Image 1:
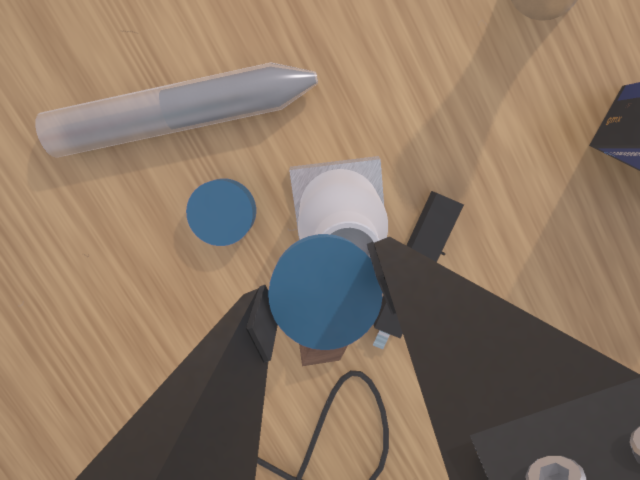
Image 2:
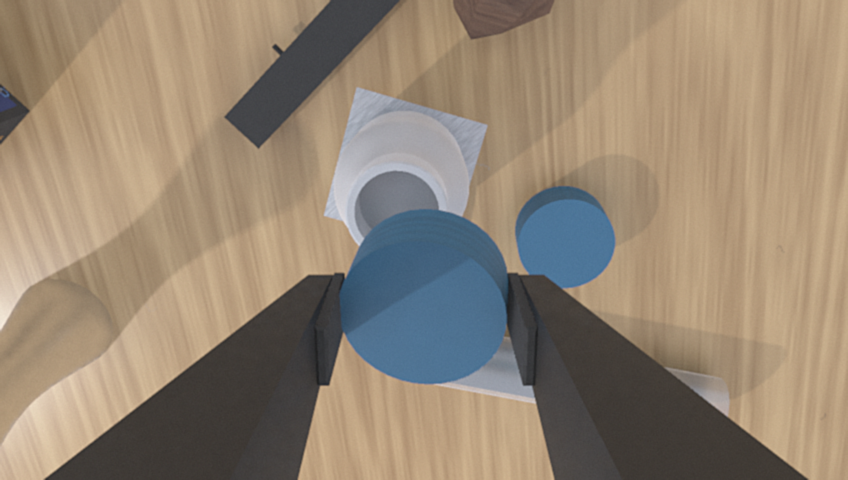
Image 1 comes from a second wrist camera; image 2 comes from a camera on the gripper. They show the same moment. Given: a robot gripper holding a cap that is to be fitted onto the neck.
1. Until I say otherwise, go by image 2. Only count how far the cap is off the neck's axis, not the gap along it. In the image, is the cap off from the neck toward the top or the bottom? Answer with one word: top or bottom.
bottom

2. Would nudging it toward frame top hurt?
No

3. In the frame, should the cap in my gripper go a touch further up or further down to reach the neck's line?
up

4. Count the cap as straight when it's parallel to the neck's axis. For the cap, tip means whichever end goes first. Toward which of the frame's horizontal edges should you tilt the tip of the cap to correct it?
Toward the bottom edge

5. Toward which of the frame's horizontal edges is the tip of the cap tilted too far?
Toward the top edge

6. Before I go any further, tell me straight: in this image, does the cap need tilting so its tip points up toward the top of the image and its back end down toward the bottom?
No

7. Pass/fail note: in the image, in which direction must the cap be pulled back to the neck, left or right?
Left

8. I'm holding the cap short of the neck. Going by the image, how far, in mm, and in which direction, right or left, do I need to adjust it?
8 mm, left

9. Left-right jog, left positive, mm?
8 mm

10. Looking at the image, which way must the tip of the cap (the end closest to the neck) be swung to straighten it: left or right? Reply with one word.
left

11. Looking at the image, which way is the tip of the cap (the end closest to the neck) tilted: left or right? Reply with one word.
right

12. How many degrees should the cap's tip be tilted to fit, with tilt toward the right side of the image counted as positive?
-7°
